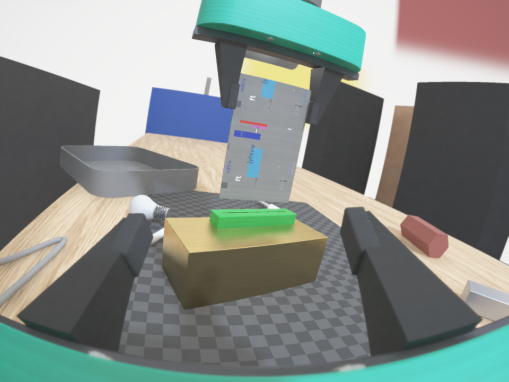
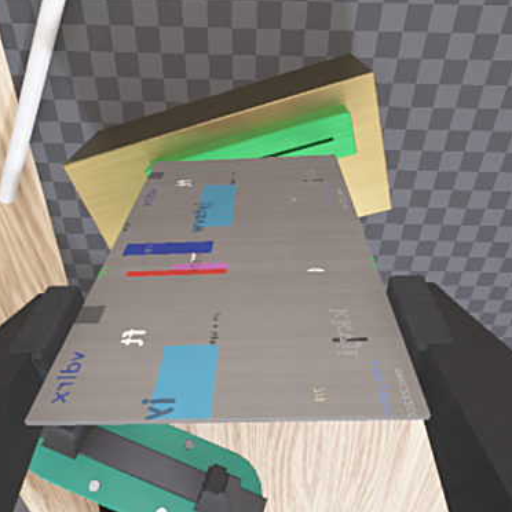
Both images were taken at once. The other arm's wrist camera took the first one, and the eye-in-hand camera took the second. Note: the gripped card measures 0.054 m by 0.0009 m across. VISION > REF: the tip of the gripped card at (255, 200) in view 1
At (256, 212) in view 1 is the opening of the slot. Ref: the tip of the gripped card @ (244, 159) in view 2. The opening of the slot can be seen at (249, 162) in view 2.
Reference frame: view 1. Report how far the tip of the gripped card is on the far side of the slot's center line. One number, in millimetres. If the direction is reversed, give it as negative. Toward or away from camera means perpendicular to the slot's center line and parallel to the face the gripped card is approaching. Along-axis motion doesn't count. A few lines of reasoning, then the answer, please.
View 1: tip at (255, 200), slot at (256, 212)
View 2: tip at (244, 159), slot at (249, 162)
Let g be the gap along the axis, d the offset away from view 1's camera, and s the offset to the right in view 1
s ≈ -2.5 mm
In view 1 it looks 8.0 mm out along the axis: 0.96 g + 0.29 d = 8.0
In view 2 it looks -0.8 mm out along the axis: 0.36 g - 0.89 d + 0.28 s = -0.8
Solving: g = 7.4 mm, d = 3.1 mm
Final answer: 3.1

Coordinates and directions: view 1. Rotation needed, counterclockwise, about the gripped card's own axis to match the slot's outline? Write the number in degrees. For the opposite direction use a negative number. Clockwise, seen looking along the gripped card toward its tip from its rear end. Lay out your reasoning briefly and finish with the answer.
Across its tip, its midline runs from (221, 198) to (286, 202)
Matched to the slot, that would run from (223, 201) to (282, 200)
So it's rolled about 13° clockwise
Final answer: 13

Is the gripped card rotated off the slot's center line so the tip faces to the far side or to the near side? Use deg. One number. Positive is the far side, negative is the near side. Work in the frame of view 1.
3

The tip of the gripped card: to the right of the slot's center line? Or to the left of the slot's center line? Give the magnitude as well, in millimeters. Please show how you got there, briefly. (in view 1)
Tip at (255, 200), slot at (256, 212)
Gap along the axis ≈ 7.4 mm
Pushed straight in, it lands at (253, 210)
Its miss has a component of 3.4 px left
Scale that way ≈ 1.37 px/mm
Offset = 3.4 / 1.37 = 2.5 mm
Final answer: Left, 2.5 mm

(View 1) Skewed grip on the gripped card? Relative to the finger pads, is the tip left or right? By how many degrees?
0°
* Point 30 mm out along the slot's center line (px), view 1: (264, 171)
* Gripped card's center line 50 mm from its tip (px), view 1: (268, 132)
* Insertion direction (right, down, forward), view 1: [-0.18, 0.96, 0.22]
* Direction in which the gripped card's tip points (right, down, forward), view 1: [-0.18, 0.95, 0.26]
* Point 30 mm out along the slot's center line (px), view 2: (247, 204)
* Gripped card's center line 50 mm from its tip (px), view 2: (236, 259)
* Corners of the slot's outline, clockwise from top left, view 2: (172, 181), (329, 137), (330, 141), (174, 185)
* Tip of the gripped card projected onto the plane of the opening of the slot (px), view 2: (245, 150)
